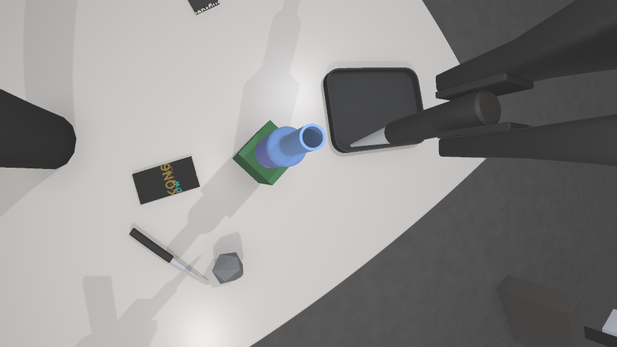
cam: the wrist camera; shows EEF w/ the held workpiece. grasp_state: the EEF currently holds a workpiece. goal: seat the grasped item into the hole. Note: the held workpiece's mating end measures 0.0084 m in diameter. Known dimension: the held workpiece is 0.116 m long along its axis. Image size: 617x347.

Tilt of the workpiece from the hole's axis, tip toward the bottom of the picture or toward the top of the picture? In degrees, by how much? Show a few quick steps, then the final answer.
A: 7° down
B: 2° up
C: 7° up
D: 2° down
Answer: Tip at [351, 145]
50 mm back along its center line: [389, 134]
If it were straight, that would be at [395, 136]
The difference has a component of 3.4 px toward the top of the picture
At about 2.22 px/mm, that's 3.4 / 2.22 = 1.5 mm
Its tail end leans asin(1.5 / 50) = 2° that way, so its tip points toward the bottom of the picture
So: D

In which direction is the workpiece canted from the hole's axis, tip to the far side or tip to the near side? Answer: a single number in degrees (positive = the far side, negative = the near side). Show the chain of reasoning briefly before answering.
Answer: If it were straight, the workpiece would be seen about 24° from end-on
It's seen about 21° from end-on
Its tail end leans 24 - 21 = 3° to the near side, so its tip points to the far side
So: 3

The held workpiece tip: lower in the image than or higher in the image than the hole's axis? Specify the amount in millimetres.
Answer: lower, 10.5 mm

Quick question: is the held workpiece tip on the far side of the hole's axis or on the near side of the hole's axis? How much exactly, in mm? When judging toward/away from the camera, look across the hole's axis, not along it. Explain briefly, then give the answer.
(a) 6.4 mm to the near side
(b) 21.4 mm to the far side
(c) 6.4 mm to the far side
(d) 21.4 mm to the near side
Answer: Tip at [351, 145], hole at [312, 137]
Gap along the axis ≈ 1.3 mm
Pushed straight in, it lands at [350, 145]
Its miss has a component of 34.4 px to the far side
Scale that way ≈ 1.61 px/mm
Offset = 34.4 / 1.61 = 21.4 mm
So: b

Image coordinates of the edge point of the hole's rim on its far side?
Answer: [322, 134]

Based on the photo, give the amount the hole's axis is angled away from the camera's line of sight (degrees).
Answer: 18°

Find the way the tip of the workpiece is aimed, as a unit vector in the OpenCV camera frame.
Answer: [-0.22, 0.02, 0.98]
